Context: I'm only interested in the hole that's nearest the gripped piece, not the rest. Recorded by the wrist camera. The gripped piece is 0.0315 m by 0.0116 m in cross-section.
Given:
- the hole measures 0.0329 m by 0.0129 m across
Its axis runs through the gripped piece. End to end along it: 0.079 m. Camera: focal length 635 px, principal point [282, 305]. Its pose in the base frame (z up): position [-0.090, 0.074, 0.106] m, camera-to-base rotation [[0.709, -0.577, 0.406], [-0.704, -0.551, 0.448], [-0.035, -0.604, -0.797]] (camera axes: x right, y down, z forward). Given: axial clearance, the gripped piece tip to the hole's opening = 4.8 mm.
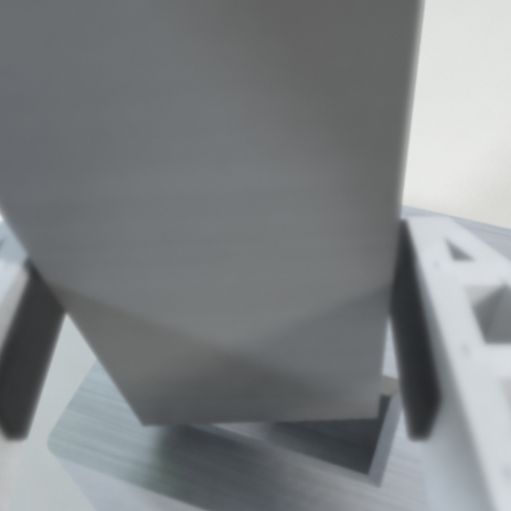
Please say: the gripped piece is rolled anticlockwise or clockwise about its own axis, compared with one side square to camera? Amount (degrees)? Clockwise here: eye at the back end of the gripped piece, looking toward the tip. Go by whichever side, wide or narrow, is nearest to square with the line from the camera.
clockwise, 13°
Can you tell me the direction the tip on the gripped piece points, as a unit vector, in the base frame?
[0.08, 0.02, -1.00]
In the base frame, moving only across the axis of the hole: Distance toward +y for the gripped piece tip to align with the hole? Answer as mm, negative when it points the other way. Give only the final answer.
0
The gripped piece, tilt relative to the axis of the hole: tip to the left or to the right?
right
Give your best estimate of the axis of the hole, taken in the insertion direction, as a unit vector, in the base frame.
[0.00, 0.00, -1.00]
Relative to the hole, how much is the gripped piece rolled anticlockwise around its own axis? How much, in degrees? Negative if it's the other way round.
+20
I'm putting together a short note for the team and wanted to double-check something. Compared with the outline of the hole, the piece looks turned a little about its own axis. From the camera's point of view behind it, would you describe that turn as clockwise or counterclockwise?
Counterclockwise
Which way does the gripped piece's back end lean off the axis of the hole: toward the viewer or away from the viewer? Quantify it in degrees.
toward, 3°
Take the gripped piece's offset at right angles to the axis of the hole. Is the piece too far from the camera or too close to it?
Too close to the camera, by 1 mm.
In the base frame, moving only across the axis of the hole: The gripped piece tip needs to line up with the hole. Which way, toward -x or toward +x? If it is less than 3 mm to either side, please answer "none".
none
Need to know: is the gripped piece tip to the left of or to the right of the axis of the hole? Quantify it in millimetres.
left, 2 mm
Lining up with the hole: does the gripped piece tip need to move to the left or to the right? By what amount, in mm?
right, 2 mm
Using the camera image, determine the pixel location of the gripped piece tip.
[259, 383]
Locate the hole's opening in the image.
[271, 394]
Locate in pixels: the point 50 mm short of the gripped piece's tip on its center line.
[185, 78]
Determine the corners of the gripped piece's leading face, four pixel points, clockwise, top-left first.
[152, 351], [370, 342], [377, 418], [142, 426]
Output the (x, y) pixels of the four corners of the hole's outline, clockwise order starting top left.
[188, 330], [393, 389], [369, 470], [150, 399]
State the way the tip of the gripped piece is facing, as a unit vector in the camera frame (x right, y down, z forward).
[0.08, 0.55, 0.83]
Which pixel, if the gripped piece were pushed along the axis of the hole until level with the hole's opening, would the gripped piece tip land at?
[261, 399]
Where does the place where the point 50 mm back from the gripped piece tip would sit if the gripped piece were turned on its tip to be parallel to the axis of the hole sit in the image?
[217, 51]
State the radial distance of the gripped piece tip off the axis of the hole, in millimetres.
2 mm
